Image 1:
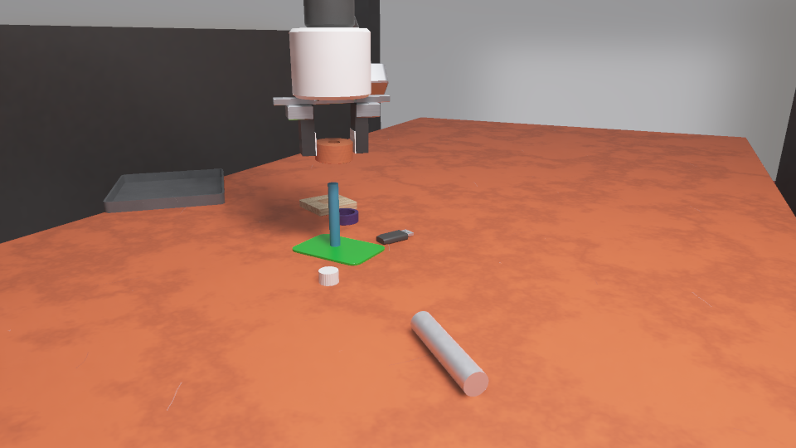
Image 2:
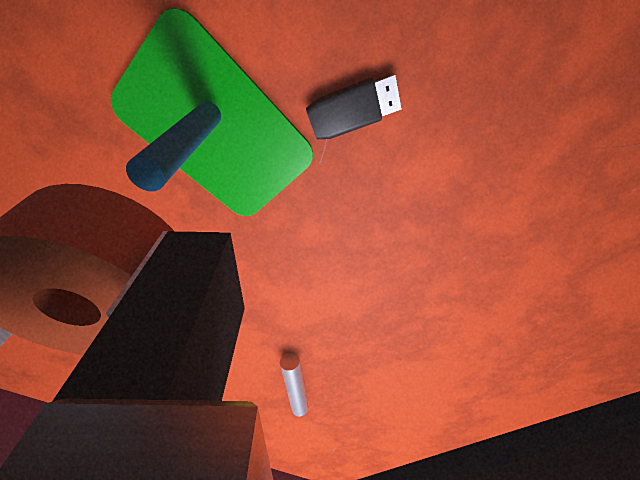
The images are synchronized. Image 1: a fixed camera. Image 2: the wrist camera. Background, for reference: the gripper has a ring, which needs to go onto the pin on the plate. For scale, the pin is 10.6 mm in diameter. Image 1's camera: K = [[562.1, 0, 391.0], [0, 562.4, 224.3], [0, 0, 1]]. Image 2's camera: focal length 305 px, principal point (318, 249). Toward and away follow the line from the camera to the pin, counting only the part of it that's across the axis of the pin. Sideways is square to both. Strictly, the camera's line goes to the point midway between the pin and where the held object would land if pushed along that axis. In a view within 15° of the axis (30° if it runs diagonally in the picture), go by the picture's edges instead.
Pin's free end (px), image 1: (333, 183)
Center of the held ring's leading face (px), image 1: (334, 159)
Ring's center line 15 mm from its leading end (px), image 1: (333, 143)
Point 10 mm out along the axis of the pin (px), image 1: (332, 173)
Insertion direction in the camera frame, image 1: [0.00, 0.95, 0.31]
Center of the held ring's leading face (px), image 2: (110, 251)
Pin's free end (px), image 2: (145, 174)
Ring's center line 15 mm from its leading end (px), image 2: (73, 301)
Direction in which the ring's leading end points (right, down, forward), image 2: [-0.02, -0.66, 0.75]
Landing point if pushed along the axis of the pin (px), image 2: (155, 198)
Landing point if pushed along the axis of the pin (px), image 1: (334, 185)
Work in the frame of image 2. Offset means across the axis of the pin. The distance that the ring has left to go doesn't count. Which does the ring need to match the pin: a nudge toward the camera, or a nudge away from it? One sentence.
It needs a nudge toward the camera.
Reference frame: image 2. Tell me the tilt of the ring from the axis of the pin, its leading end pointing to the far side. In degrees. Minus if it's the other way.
-0.9
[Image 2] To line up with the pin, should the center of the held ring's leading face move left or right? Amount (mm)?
Left, 6.2 mm
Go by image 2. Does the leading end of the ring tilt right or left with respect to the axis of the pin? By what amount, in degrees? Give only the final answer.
Left, 2.9 degrees
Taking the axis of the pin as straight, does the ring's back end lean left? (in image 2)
No
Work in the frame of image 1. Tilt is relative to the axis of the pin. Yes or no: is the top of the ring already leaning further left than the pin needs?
no
